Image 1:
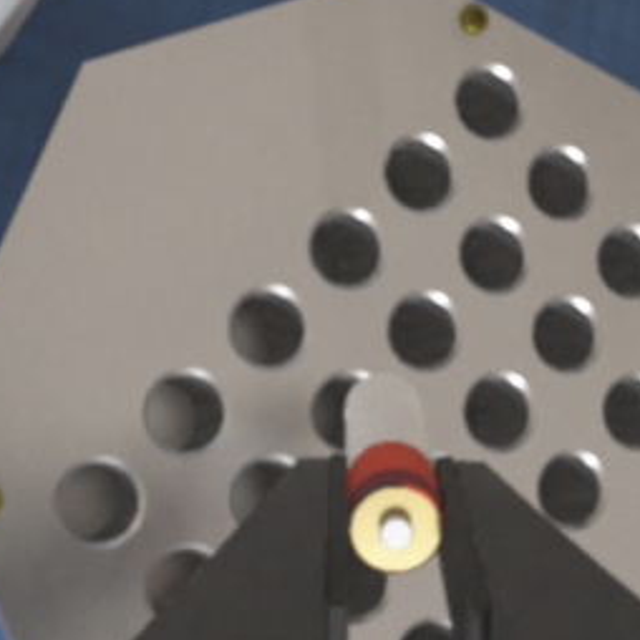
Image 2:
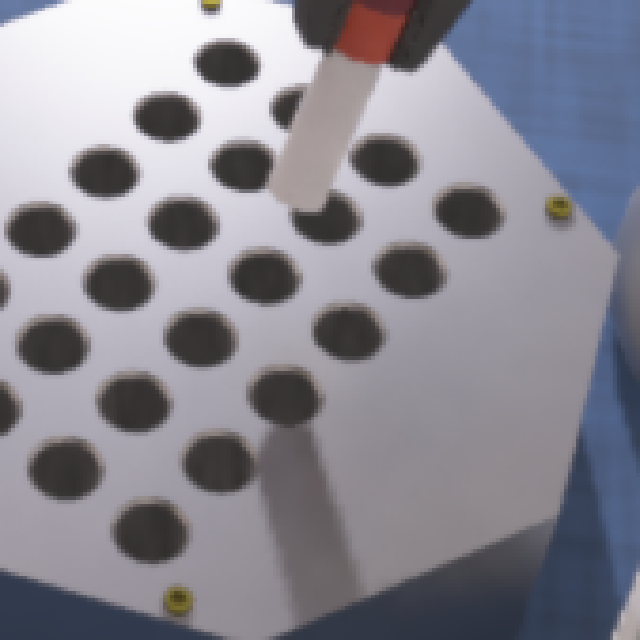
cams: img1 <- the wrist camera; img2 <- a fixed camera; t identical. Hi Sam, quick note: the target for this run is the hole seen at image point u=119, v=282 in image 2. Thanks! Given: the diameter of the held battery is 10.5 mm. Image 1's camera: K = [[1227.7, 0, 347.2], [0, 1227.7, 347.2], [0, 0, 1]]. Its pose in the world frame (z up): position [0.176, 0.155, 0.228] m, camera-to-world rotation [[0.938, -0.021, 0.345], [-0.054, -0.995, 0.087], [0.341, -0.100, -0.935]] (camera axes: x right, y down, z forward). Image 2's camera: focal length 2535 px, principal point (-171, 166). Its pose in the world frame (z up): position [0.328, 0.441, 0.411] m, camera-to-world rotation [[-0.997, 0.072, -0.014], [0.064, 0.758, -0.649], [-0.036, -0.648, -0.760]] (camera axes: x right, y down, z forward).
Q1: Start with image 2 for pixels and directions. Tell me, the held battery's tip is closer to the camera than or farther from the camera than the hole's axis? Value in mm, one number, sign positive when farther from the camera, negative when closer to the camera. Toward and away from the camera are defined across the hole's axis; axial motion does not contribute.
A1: 6.7
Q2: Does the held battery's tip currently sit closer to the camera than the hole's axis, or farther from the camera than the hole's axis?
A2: Farther
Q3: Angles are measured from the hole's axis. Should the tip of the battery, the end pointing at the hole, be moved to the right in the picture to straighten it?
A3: Yes
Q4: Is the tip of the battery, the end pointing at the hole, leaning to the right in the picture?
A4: No
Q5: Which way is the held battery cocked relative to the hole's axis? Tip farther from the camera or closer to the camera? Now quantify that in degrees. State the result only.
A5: Closer, 25 degrees
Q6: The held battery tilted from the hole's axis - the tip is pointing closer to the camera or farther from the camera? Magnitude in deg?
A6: Closer, 25 degrees
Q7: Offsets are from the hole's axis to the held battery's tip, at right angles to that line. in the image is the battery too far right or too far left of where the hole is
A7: too far right
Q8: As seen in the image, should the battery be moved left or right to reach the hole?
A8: Left
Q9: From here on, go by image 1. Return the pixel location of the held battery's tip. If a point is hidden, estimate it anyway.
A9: (382, 407)
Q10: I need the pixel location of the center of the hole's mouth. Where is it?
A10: (500, 412)
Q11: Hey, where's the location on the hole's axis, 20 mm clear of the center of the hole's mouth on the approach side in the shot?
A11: (560, 405)
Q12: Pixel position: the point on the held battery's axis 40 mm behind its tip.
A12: (394, 515)
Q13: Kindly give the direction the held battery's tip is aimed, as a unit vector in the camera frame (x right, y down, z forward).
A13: [0.00, -0.25, 0.97]
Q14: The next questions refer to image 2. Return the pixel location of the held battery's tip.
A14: (293, 197)
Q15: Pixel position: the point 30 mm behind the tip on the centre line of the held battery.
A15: (357, 49)
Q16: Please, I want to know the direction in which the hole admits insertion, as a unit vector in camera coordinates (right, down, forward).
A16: [0.04, 0.65, 0.76]
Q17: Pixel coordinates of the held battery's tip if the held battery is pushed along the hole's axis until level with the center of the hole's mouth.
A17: (281, 273)
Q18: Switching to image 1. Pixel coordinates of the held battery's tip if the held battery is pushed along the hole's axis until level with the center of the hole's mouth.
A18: (332, 415)
